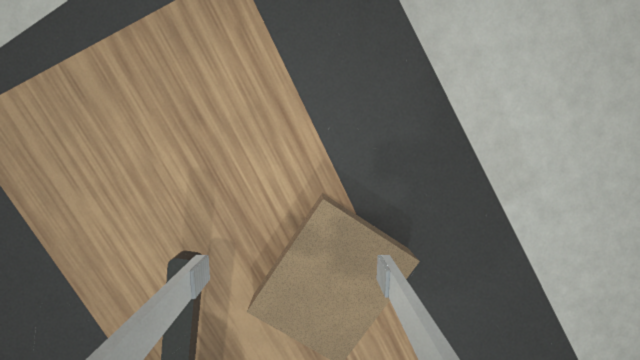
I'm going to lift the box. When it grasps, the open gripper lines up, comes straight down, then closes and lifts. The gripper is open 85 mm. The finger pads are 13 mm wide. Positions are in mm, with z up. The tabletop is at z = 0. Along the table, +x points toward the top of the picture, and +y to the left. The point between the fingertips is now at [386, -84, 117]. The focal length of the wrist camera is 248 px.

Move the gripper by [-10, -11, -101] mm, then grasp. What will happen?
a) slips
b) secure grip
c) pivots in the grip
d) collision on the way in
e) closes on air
d
